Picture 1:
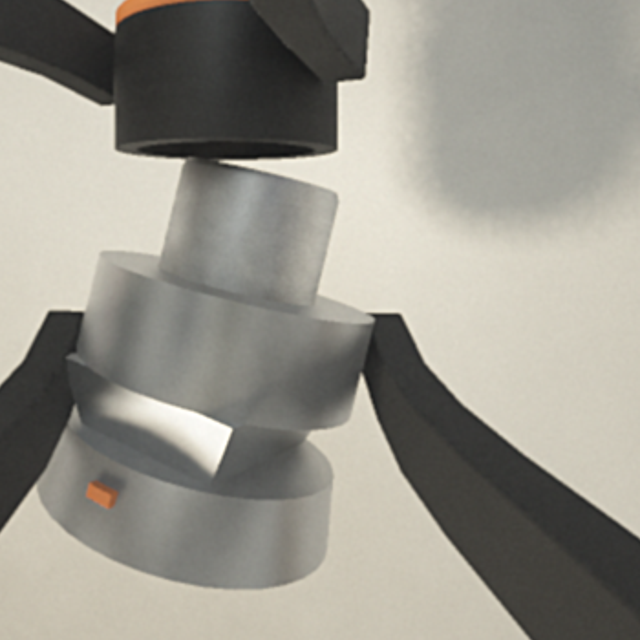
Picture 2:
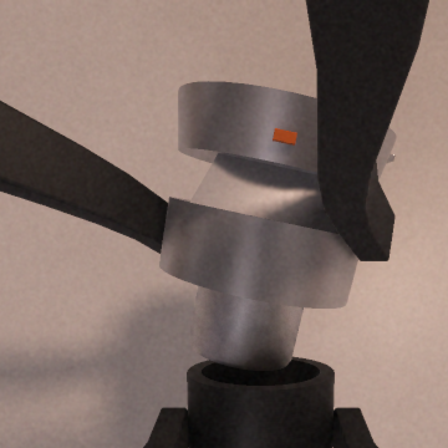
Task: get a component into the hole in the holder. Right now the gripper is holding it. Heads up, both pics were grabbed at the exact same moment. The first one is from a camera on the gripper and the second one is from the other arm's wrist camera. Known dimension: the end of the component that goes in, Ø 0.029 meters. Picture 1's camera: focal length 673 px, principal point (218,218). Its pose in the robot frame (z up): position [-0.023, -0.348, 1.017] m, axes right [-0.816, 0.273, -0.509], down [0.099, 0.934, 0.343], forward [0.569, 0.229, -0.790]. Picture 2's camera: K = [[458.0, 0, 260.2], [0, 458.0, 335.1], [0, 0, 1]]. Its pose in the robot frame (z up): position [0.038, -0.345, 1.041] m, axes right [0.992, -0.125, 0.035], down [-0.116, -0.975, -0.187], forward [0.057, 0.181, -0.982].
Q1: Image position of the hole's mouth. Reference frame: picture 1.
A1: (225,151)
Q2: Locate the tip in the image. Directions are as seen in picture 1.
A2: (262,175)
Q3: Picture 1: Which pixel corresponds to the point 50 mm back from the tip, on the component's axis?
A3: (197,442)
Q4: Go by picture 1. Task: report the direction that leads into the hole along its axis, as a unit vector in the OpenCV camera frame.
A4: [0.01, -1.00, 0.00]
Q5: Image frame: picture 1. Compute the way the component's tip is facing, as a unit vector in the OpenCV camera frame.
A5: [0.23, -0.97, -0.02]
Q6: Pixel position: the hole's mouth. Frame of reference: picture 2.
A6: (260,369)
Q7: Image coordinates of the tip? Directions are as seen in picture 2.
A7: (239,351)
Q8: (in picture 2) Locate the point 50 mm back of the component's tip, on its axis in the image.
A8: (278,165)
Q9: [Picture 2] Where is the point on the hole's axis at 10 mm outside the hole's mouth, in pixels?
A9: (260,333)
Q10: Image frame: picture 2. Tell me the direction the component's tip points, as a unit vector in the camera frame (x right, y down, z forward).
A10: [-0.20, 0.94, 0.26]
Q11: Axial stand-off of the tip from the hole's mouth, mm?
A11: 4 mm
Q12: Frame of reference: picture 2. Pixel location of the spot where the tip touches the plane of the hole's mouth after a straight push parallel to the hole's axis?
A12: (240,367)
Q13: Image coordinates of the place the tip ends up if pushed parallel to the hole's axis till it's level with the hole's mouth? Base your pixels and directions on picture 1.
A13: (262,151)
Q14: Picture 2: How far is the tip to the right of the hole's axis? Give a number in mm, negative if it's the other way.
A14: -6
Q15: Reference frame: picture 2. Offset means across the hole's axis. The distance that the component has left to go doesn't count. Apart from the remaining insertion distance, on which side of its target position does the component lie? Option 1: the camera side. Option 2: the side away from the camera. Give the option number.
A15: 2
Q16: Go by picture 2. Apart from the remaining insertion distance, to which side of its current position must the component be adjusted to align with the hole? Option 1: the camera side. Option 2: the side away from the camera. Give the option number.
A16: 1
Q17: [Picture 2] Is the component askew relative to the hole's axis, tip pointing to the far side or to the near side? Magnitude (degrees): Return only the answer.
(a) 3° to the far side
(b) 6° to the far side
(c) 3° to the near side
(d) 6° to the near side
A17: b
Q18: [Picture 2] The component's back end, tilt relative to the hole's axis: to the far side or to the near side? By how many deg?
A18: near side, 6°
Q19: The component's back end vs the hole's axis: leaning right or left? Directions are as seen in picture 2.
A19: right
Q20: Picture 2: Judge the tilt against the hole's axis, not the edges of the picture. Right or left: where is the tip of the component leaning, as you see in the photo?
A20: left
